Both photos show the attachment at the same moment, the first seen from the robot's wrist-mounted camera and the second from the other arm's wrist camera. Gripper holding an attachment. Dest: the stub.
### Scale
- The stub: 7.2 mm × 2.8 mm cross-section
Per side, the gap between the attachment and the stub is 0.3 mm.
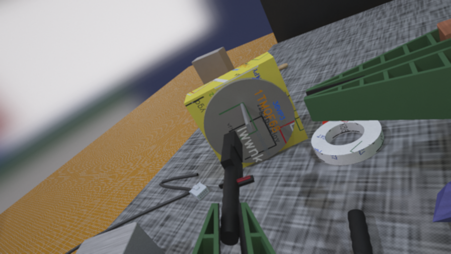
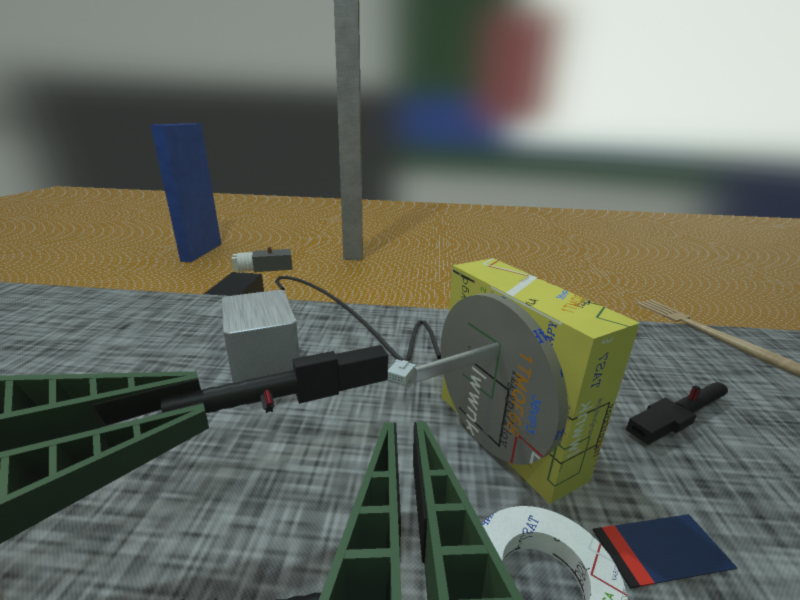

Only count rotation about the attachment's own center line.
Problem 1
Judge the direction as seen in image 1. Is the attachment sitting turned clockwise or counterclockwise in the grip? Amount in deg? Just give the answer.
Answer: Counterclockwise, 26 deg
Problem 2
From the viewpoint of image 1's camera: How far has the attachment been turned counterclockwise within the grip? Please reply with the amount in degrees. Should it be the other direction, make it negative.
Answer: 26
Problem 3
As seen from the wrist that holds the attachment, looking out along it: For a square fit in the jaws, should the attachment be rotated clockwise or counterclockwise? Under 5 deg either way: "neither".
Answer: Clockwise
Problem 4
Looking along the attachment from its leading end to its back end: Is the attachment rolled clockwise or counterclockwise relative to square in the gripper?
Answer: Clockwise
